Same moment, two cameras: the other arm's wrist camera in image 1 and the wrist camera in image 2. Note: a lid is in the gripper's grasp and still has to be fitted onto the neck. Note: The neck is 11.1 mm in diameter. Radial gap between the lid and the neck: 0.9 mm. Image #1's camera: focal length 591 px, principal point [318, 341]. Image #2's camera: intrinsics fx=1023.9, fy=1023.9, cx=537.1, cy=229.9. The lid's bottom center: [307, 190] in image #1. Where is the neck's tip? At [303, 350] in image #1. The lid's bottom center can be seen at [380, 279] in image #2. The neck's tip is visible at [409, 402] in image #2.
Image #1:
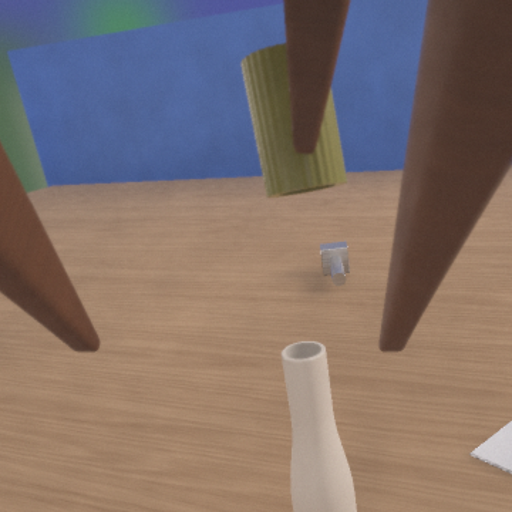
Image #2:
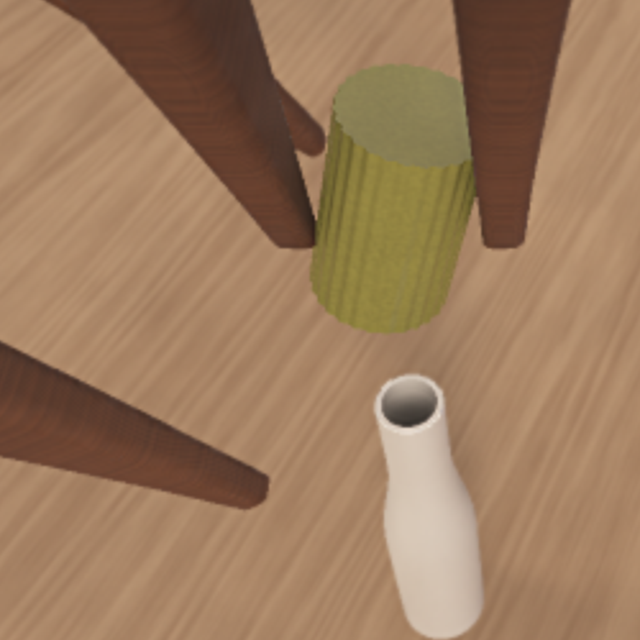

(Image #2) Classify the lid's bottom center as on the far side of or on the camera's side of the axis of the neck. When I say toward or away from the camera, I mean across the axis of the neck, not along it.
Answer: camera's side
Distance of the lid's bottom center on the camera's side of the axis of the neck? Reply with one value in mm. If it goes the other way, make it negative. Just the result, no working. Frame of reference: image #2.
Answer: +5.6
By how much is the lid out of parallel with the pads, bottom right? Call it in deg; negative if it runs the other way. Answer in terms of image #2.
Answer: -14
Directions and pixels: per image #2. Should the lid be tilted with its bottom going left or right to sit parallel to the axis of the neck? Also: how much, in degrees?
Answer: right, 15°
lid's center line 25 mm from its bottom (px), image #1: [285, 71]
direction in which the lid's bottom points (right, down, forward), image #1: [0.18, 0.97, 0.19]
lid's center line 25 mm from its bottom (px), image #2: [410, 133]
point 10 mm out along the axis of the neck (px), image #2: [403, 368]
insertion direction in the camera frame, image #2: [0.00, 0.66, 0.75]
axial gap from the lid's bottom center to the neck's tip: 38.7 mm
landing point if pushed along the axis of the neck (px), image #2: [408, 433]
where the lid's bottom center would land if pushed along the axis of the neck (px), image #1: [325, 347]
